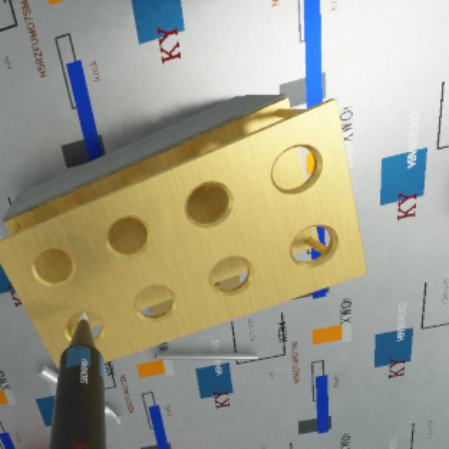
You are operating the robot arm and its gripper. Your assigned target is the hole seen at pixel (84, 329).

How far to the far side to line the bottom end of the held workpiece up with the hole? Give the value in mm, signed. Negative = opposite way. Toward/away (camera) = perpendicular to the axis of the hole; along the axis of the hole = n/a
16.5
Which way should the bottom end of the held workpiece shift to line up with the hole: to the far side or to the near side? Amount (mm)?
16.5 mm to the far side
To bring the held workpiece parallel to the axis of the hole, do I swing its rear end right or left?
right
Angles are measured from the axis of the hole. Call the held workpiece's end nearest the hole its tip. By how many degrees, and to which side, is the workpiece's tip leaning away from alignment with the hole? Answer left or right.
2 degrees, right
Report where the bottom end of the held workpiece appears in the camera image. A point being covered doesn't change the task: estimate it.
x=84, y=313
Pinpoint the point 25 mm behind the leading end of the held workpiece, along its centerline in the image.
x=82, y=341
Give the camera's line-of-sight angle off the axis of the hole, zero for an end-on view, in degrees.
33
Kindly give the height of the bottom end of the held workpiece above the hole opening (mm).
11.0
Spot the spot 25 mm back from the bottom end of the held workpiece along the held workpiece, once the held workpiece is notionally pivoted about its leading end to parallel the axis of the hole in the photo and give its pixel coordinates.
x=85, y=341
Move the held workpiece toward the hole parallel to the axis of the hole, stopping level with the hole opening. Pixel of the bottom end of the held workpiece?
x=83, y=303
